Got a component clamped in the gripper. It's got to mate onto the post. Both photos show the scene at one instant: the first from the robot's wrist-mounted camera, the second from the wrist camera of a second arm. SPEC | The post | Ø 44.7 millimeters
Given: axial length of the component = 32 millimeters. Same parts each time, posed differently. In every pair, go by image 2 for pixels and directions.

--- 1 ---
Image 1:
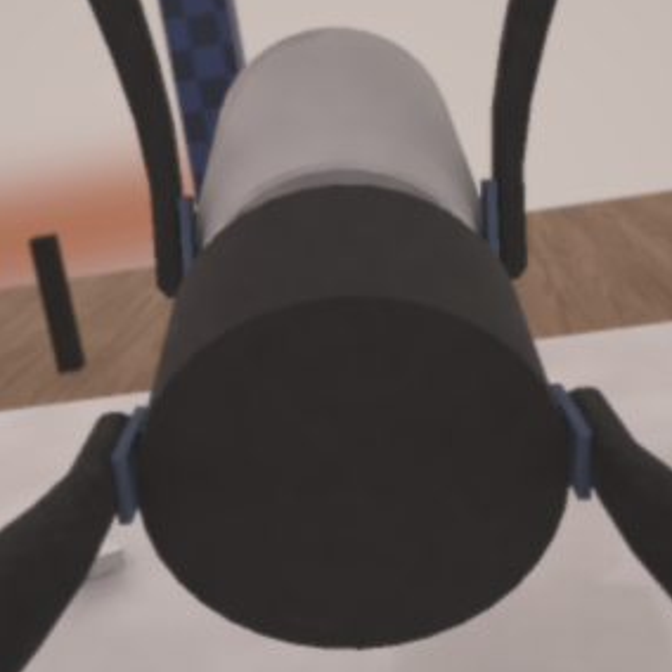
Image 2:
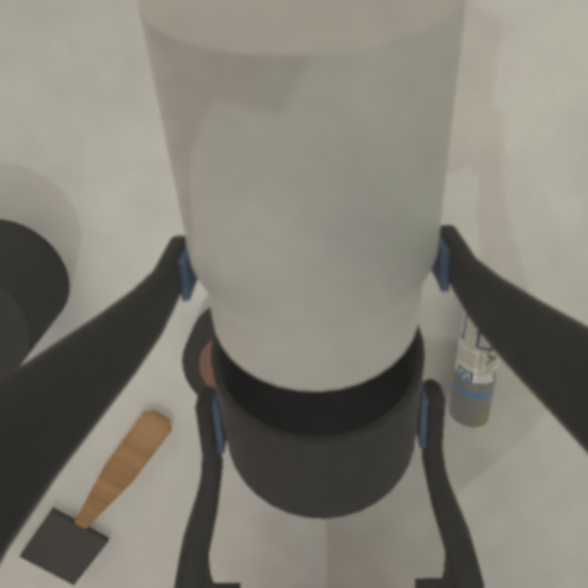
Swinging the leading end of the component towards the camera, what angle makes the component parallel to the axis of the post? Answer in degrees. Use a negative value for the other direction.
0.0
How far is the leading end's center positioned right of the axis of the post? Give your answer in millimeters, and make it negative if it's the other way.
0.0

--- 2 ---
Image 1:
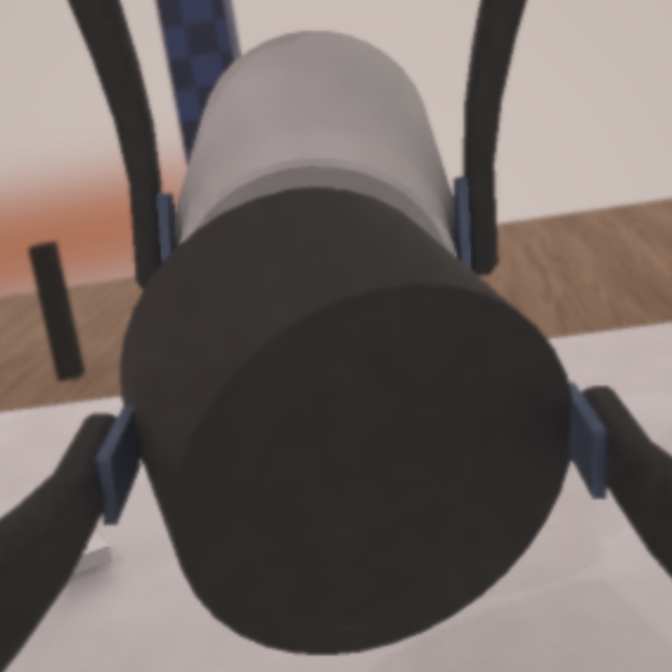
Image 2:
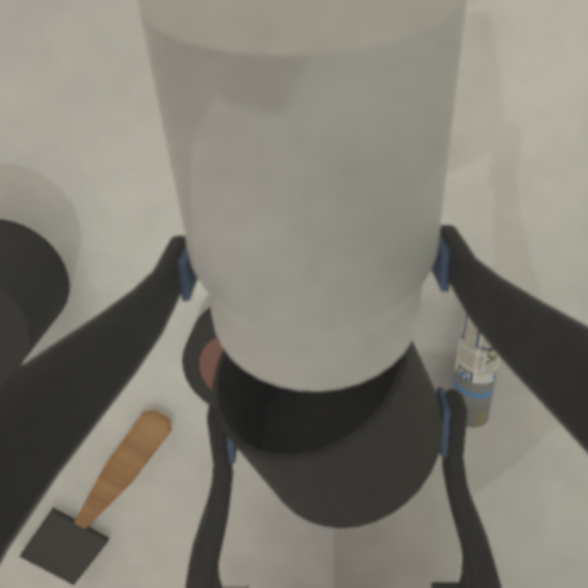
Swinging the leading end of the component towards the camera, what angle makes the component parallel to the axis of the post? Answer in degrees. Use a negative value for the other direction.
0.3
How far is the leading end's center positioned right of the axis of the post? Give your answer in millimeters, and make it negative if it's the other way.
-2.7

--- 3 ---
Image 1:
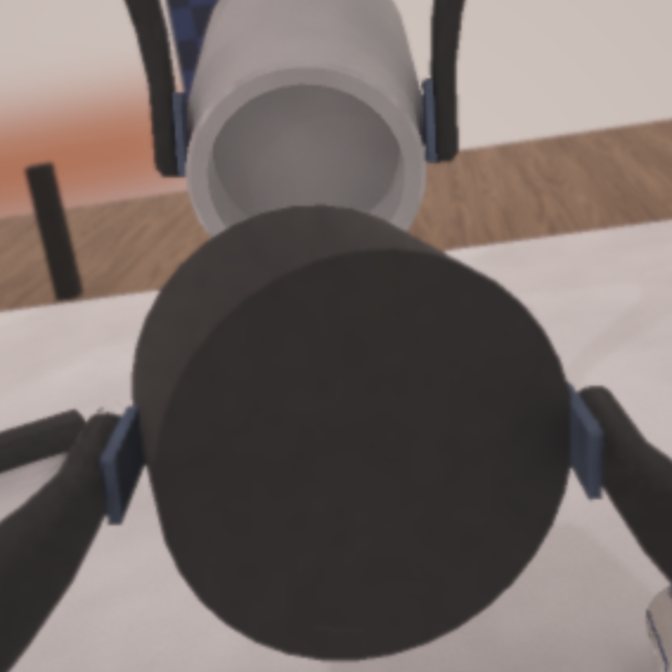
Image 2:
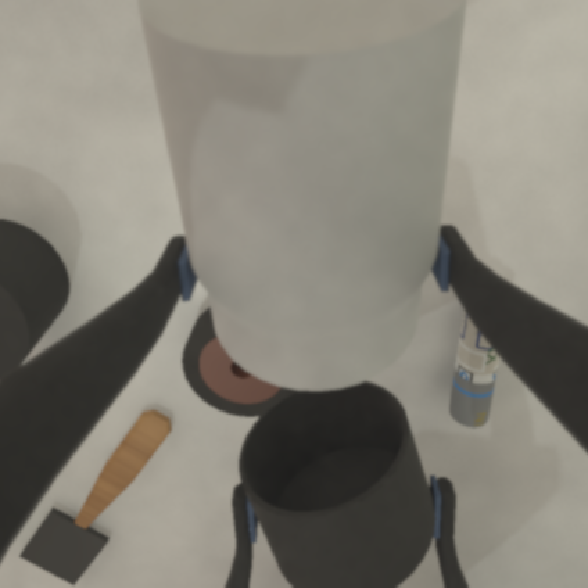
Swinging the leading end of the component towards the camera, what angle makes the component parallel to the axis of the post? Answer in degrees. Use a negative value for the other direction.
16.3
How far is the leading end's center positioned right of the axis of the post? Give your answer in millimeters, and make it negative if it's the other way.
0.2
